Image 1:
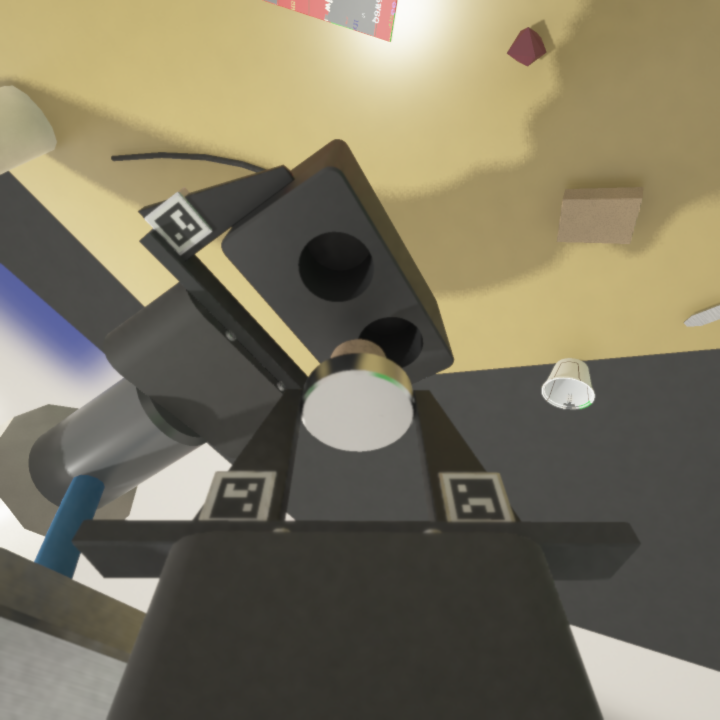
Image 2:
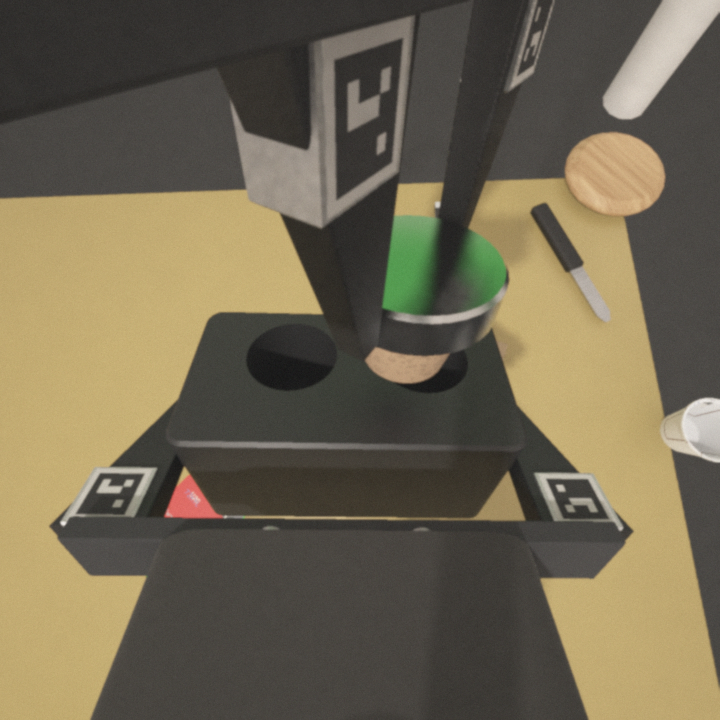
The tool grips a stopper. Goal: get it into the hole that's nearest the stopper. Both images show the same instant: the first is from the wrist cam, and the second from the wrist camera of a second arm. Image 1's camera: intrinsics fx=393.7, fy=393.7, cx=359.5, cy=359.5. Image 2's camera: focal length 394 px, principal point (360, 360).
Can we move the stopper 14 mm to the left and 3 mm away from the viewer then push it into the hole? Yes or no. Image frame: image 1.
No. That move goes the wrong way. Shift the stopper 14 mm to the right and 3 mm away from the viewer. Then slide it straight in.
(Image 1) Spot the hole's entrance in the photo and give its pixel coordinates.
(390, 345)
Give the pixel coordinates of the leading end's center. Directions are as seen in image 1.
(358, 362)
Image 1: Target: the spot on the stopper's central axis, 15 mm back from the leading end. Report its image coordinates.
(358, 387)
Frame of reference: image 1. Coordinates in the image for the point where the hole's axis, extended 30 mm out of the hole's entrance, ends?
(394, 392)
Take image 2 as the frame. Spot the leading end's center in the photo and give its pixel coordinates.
(403, 351)
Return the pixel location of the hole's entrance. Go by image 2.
(423, 357)
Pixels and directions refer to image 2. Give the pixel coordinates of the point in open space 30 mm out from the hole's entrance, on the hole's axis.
(440, 281)
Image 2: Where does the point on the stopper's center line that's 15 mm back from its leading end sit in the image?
(410, 310)
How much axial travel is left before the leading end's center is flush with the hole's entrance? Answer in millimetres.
14 mm
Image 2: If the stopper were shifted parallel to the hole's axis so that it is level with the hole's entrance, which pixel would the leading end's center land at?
(397, 383)
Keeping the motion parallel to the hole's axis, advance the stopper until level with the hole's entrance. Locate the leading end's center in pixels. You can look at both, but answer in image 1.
(358, 341)
